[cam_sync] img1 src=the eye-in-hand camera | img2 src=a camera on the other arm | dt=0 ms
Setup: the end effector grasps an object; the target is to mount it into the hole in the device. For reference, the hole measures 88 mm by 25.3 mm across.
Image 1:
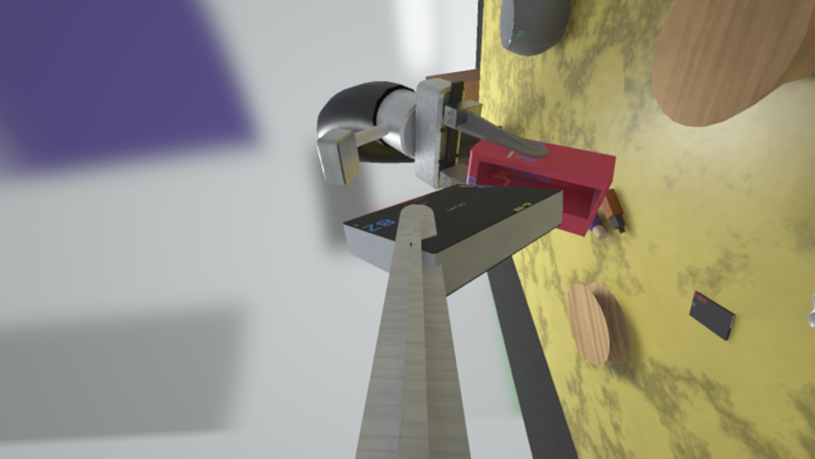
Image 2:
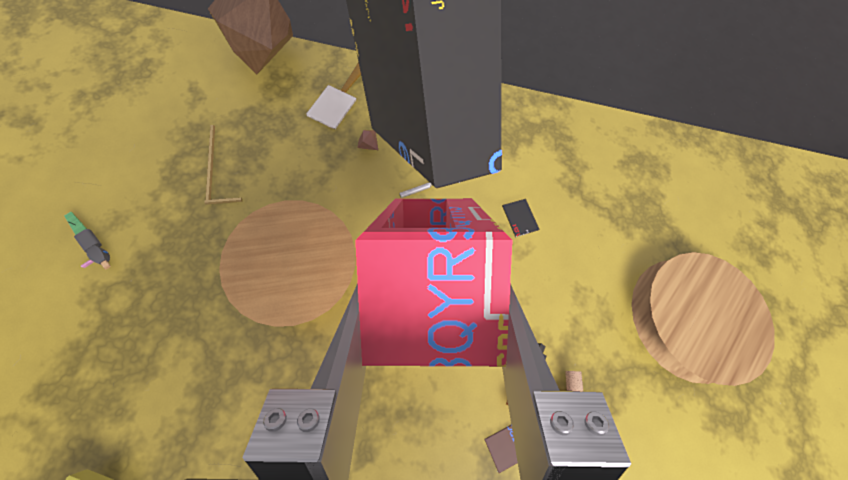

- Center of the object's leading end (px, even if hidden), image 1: [502, 201]
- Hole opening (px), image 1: [531, 188]
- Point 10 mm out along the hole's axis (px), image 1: [527, 194]
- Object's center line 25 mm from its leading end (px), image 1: [480, 210]
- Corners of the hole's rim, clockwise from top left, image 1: [479, 160], [602, 190], [587, 219], [474, 187]
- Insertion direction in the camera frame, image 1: [0.53, -0.54, 0.65]
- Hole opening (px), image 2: [422, 209]
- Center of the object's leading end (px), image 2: [422, 146]
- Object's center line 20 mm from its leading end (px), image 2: [415, 94]
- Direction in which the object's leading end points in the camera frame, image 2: [0.12, 0.84, 0.53]
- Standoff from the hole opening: 2.74 cm
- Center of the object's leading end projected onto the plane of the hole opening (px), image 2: [422, 214]
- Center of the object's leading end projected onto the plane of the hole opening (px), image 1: [513, 184]
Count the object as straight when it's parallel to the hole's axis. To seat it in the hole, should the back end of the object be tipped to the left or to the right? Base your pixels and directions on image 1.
right
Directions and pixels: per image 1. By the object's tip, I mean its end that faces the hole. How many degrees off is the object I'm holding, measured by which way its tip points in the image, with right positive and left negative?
20°
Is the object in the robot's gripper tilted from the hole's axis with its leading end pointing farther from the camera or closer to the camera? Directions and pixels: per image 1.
Farther
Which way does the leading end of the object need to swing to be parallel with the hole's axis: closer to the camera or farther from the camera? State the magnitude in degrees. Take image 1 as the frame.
2° closer
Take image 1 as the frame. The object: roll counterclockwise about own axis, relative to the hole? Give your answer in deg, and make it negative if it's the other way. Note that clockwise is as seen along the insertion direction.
+20
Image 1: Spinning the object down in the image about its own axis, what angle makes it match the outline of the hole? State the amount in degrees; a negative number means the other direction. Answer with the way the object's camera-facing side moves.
+20
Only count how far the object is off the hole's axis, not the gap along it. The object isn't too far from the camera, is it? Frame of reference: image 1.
Yes, it is.
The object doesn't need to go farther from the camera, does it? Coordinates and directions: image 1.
No, it doesn't.
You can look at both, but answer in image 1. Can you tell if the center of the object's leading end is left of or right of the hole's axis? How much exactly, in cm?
1.31 cm left
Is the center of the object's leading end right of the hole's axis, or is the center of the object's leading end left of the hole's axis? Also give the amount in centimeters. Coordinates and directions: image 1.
1.31 cm left
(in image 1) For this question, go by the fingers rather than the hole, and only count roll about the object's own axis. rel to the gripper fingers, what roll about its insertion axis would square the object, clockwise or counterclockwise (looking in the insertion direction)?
clockwise
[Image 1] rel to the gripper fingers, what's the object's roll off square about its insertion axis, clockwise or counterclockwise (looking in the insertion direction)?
counterclockwise
